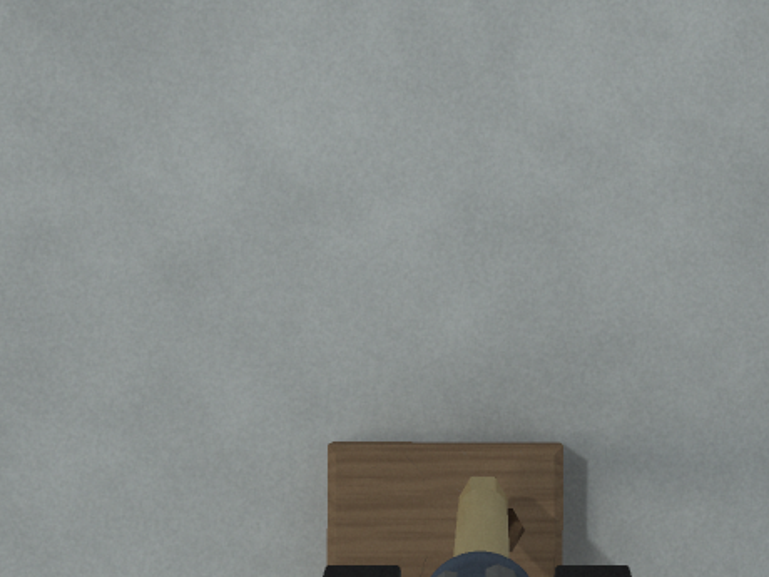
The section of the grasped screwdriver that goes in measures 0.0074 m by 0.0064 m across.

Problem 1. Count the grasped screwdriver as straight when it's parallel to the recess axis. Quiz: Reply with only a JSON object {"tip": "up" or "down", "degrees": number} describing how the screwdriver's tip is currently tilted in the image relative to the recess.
{"tip": "up", "degrees": 9}

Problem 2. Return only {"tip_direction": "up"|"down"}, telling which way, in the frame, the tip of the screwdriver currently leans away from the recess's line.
{"tip_direction": "up"}

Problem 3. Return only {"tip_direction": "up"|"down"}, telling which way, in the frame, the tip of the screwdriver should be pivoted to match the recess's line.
{"tip_direction": "down"}

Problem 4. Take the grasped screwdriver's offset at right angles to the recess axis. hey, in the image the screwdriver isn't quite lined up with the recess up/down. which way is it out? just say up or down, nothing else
up

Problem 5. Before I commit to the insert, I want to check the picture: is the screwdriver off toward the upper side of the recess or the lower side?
It's off toward the upper side in the picture.

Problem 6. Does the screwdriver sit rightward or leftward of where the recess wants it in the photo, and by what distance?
Leftward, 3 mm

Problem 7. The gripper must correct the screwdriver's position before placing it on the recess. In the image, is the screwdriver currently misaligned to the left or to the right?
To the left

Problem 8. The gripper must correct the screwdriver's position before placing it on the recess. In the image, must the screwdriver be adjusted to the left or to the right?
To the right
